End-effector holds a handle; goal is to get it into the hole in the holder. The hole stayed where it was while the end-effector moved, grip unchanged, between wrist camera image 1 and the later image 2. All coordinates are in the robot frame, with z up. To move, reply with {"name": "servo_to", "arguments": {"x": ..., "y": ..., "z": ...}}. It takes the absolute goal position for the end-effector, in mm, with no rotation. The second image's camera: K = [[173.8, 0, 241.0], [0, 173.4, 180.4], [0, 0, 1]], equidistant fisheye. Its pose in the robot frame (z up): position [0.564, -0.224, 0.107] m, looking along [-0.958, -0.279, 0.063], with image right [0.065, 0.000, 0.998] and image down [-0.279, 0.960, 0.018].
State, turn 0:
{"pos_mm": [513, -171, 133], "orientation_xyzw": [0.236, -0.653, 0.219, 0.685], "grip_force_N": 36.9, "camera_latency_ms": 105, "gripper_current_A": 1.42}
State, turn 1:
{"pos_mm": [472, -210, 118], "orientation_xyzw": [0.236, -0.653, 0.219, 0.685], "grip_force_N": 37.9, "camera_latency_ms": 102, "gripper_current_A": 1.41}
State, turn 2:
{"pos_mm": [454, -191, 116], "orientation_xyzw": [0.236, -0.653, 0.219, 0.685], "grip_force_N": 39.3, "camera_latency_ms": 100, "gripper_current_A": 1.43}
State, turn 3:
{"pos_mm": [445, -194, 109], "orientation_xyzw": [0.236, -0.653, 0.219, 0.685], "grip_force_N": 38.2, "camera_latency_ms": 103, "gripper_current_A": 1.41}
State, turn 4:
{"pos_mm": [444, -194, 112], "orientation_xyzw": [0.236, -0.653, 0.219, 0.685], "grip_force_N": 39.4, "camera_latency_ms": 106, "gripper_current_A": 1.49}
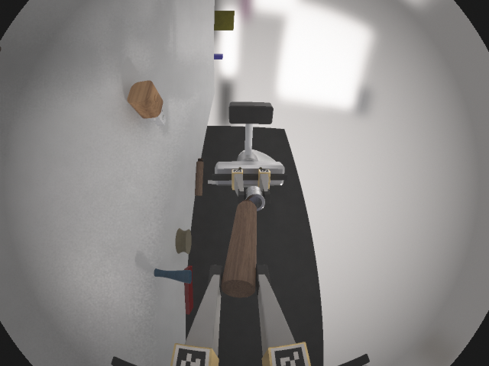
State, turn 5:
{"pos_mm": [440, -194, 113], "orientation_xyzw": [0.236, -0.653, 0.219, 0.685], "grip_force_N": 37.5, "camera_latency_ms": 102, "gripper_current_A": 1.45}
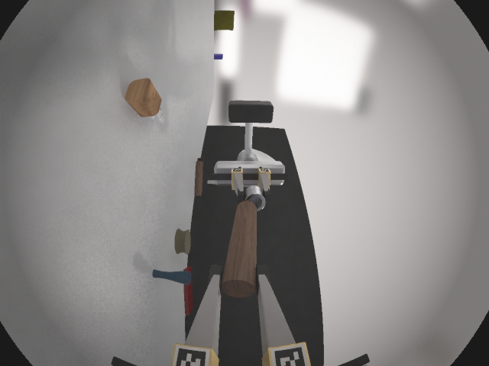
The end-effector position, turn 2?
[454, -191, 116]
